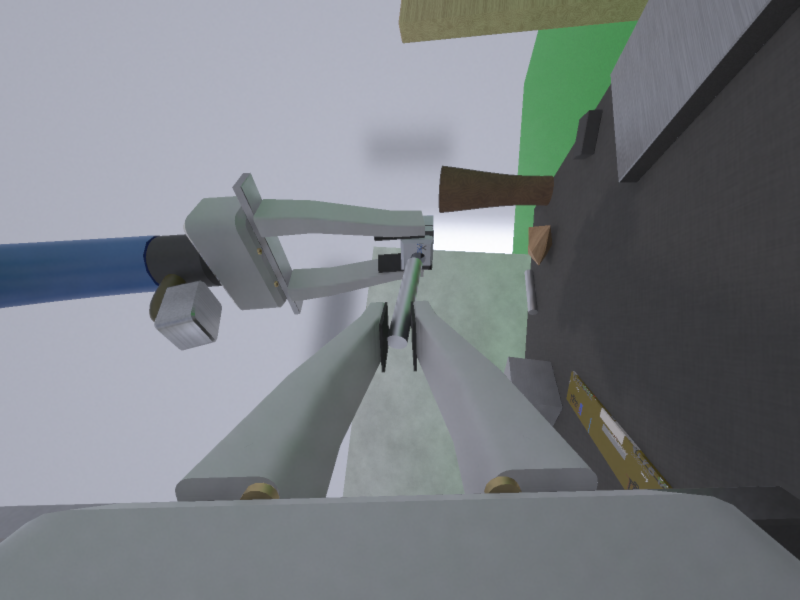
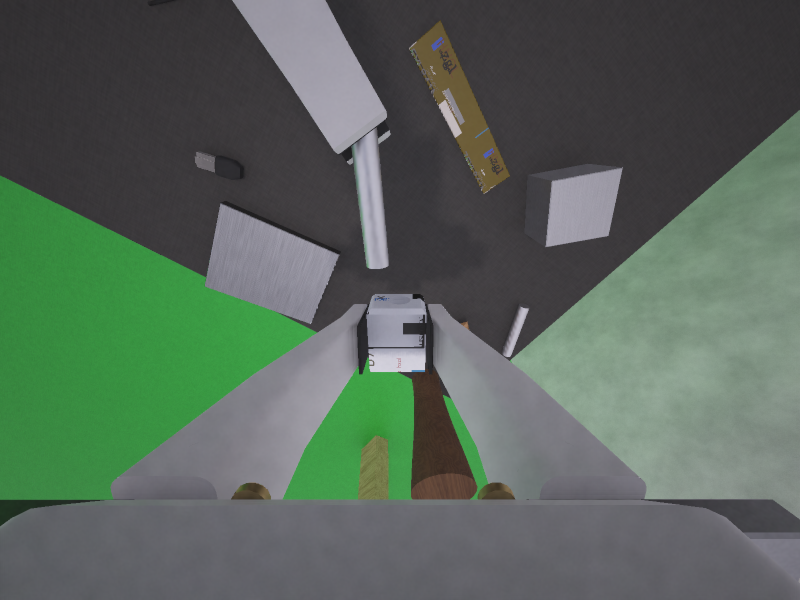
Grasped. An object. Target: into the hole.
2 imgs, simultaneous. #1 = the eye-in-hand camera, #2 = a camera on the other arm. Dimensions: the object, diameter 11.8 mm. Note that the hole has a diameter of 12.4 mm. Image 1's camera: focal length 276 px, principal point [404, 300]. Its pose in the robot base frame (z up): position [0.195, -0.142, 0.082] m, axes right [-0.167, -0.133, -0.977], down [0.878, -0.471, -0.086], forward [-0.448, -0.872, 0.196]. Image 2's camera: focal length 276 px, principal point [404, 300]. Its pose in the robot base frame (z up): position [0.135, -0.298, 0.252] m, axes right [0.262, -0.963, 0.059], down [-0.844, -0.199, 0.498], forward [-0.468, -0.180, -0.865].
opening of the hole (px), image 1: [418, 258]
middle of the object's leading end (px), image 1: [414, 264]
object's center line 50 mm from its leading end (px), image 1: [403, 313]
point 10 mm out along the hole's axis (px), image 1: [417, 266]
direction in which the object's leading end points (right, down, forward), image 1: [0.16, -0.69, 0.71]
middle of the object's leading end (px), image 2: [377, 265]
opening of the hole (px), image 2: [399, 300]
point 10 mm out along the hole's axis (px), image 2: [399, 283]
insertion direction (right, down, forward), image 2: [0.00, 0.93, 0.37]
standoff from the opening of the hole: 20.7 mm
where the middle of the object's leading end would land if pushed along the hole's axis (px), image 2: [379, 301]
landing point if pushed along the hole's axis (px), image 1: [415, 247]
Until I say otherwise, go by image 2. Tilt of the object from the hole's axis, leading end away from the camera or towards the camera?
away
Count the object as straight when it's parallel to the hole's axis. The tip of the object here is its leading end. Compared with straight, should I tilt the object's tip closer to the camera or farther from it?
Closer to the camera.
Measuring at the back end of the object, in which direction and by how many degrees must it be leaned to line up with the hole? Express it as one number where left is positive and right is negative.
-4°
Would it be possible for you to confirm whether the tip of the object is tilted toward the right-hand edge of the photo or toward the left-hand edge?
It is tilted toward the right-hand edge.
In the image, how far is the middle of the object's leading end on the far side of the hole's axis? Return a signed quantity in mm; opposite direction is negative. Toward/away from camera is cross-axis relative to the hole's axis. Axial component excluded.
-1.7
